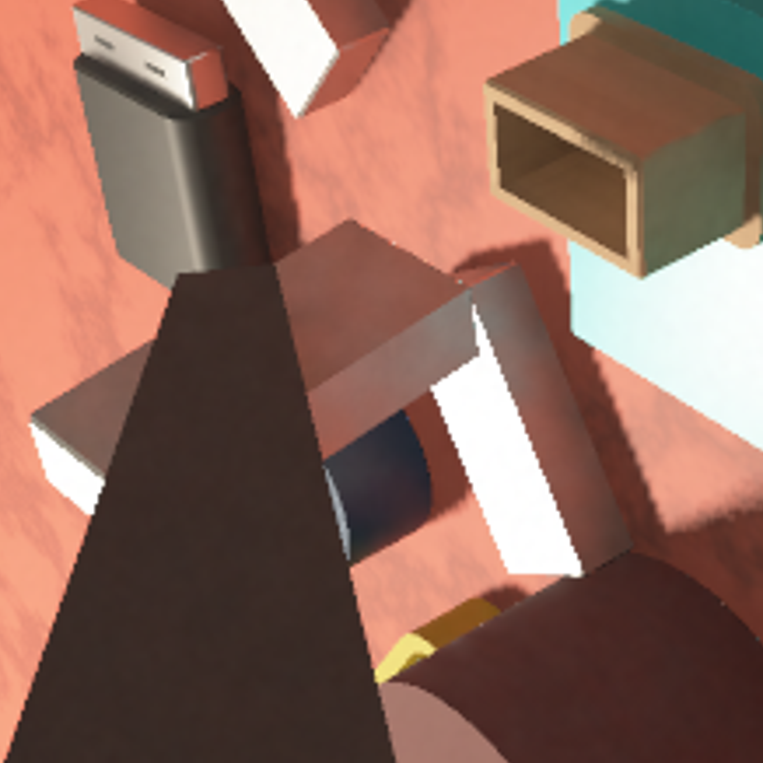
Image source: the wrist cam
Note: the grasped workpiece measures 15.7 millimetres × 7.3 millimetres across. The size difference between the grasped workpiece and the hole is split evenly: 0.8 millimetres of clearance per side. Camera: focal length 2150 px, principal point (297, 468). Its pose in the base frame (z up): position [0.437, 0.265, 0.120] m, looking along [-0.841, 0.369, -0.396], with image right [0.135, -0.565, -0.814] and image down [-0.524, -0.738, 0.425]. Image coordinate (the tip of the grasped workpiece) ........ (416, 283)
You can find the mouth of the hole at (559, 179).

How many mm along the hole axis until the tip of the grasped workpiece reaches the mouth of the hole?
15.1 mm

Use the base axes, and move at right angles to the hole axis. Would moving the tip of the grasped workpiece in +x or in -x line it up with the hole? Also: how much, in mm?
4.5 mm +x

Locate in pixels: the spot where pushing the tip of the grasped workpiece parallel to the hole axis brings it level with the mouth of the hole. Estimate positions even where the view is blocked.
(552, 217)

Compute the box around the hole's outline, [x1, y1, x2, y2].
[493, 101, 627, 260]

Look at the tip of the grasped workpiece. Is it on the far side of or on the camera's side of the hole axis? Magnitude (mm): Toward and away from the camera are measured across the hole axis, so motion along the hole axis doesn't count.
3.6 mm to the far side

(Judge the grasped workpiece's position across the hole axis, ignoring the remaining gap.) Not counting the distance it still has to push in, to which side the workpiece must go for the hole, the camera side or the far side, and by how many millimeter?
To the camera side, 3.6 mm.

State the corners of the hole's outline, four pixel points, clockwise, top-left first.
(493, 101), (625, 170), (627, 260), (499, 187)

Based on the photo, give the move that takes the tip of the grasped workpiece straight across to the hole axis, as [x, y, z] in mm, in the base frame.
[4.5, 0.7, 0.0]

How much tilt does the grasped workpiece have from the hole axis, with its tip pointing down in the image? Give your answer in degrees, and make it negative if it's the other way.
-6

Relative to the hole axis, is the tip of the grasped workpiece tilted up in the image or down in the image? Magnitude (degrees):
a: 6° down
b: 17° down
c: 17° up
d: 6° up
d

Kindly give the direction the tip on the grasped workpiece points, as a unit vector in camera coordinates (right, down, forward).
[0.77, -0.51, 0.38]

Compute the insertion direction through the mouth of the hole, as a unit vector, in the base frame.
[0.00, 0.00, -1.00]

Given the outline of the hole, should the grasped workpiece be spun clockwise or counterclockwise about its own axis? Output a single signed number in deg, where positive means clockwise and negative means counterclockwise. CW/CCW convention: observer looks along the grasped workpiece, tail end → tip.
-1

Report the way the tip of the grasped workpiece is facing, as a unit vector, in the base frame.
[0.06, 0.08, -1.00]
